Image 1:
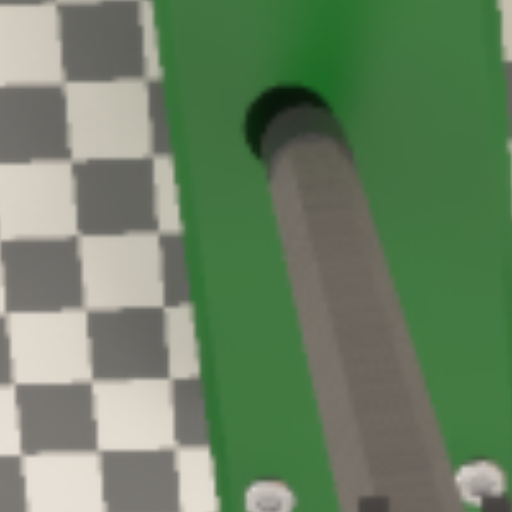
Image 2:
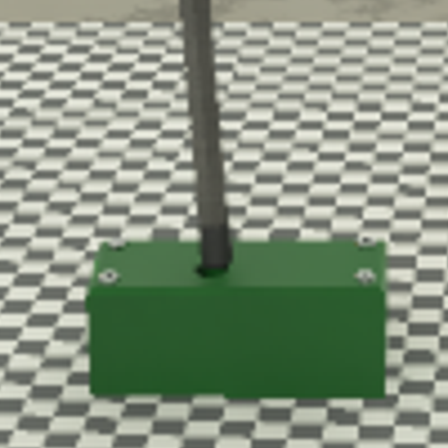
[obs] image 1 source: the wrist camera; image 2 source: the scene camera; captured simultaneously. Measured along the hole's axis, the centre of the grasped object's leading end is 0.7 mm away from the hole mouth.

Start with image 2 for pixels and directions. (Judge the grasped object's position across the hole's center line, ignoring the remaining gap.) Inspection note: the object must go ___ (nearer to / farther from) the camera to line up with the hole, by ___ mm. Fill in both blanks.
Nearer to, 1.1 mm
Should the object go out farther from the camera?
No
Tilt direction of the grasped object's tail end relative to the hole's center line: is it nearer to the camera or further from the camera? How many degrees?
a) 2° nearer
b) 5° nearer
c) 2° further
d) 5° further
d
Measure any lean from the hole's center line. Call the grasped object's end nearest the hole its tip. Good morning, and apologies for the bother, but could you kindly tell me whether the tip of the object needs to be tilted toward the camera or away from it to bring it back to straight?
Away
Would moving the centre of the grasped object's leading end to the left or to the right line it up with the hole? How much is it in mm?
left, 1.7 mm
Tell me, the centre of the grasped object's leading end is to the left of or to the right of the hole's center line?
right
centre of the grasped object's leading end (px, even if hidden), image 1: (304, 145)
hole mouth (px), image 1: (289, 127)
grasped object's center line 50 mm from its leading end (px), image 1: (352, 323)
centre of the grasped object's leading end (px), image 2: (217, 265)
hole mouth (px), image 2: (211, 270)
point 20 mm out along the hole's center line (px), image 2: (209, 196)
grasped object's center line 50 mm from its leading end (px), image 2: (200, 69)
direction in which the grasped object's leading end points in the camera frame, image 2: [0.11, 0.88, 0.46]
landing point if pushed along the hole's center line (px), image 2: (217, 268)
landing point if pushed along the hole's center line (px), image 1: (304, 142)
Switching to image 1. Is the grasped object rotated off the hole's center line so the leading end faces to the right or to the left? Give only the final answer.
left
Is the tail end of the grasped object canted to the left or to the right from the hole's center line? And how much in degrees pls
right, 5°
